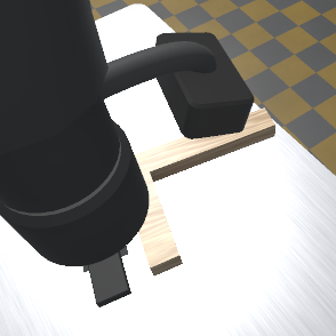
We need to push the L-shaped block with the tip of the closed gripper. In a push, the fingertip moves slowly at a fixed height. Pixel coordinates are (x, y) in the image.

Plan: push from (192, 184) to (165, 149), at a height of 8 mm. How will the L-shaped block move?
It slides along with almost no turn.

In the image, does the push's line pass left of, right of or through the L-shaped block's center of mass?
Through it

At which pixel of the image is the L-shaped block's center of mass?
(183, 172)

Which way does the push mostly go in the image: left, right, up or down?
up
